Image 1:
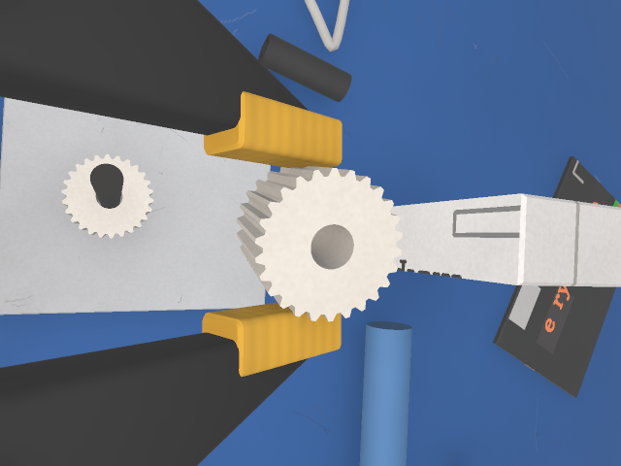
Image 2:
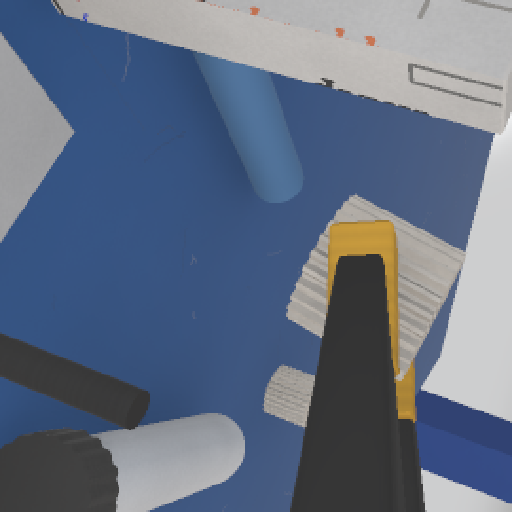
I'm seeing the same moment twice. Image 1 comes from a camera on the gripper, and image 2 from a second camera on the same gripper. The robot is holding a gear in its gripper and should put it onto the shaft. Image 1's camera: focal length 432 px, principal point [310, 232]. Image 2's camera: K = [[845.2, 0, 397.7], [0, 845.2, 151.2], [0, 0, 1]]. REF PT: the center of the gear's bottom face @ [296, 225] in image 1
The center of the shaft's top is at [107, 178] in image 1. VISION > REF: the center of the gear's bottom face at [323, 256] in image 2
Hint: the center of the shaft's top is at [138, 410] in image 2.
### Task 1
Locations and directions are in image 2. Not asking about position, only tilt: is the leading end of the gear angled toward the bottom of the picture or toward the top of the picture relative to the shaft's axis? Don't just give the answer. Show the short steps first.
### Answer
Leading end at [323, 256]
10 mm back along its center line: [383, 289]
If it were straight, that would be at [387, 277]
The difference has a component of 11.1 px toward the bottom of the picture
At about 7.06 px/mm, that's 11.1 / 7.06 = 1.6 mm
Its rear end leans asin(1.6 / 10) = 9° that way, so its leading end points toward the top of the picture
Answer: Up
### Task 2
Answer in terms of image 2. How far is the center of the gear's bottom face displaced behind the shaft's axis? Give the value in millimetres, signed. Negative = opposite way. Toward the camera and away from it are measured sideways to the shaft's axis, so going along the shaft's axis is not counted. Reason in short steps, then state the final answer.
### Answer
Leading end at [323, 256], shaft at [138, 410]
Gap along the axis ≈ 11.7 mm
Pushed straight on, it lands at [251, 232]
Its miss has a component of 38.4 px away from the viewer
Scale that way ≈ 2.94 px/mm
Offset = 38.4 / 2.94 = 13.1 mm
Answer: 13.1
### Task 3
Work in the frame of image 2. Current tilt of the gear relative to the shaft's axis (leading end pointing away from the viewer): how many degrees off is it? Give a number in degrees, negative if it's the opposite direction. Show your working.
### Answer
Leading end at [323, 256]
10 mm back along its center line: [383, 289]
If it were straight, that would be at [387, 277]
The difference has a component of 2.5 px away from the viewer
At about 1.71 px/mm, that's 2.5 / 1.71 = 1.5 mm
Its rear end leans asin(1.5 / 10) = 9° that way, so its leading end points toward the viewer
Answer: -9
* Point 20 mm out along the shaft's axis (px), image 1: [104, 160]
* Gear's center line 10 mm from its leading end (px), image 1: [313, 236]
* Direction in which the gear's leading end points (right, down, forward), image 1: [-0.29, -0.17, 0.94]
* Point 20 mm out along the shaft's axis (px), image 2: [280, 467]
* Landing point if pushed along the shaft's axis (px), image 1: [273, 226]
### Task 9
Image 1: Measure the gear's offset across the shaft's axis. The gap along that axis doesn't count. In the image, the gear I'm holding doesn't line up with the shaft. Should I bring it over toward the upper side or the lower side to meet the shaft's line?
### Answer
upper
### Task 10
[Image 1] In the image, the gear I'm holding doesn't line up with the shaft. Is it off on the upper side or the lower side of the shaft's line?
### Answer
lower
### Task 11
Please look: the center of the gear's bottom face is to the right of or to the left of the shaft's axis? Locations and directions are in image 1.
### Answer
Right
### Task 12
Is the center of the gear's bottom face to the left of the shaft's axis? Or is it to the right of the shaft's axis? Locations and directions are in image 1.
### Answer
Right
